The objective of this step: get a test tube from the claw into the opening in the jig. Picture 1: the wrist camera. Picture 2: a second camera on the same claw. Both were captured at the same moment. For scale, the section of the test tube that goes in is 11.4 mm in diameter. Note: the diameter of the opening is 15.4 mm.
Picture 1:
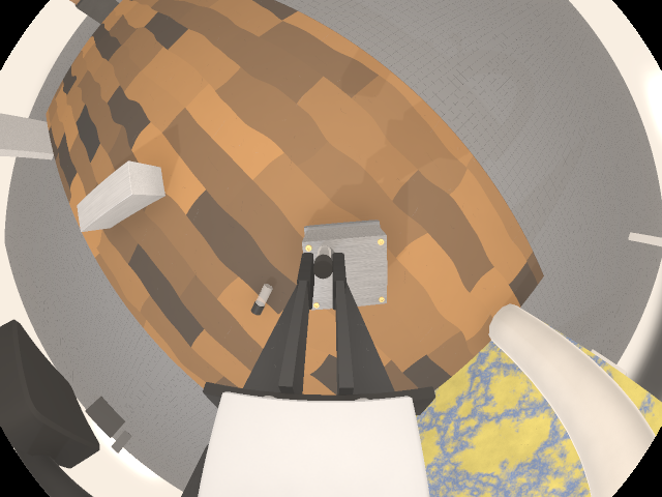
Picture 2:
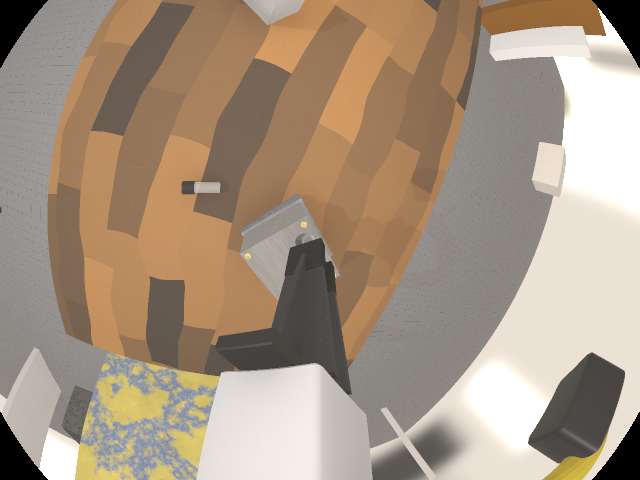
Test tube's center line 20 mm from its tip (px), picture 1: [323, 259]
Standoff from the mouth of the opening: 3 mm
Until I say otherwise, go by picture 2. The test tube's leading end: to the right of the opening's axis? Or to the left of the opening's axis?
Right
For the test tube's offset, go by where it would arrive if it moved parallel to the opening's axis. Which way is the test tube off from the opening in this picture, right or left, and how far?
Right, 4 mm
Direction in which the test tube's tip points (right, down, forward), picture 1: [0.00, -0.31, 0.95]
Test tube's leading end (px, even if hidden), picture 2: [308, 239]
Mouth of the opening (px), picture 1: [326, 255]
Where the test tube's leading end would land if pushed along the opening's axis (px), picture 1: [324, 250]
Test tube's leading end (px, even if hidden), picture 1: [324, 251]
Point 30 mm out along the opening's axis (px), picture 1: [325, 268]
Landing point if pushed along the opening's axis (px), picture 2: [307, 238]
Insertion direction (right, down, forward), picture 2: [-0.20, -0.43, 0.88]
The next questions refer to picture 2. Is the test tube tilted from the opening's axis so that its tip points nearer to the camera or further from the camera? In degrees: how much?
Hard to tell from this view: somewhere between 12° nearer and 29° further. I'd look again from closer, or from another side.
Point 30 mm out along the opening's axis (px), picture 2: [309, 258]
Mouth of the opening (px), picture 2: [303, 241]
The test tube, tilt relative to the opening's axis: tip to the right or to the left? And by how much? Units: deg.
Can't tell exactly from this view: probably between 10° left and 30° right. I'd look again from closer, or from another side.
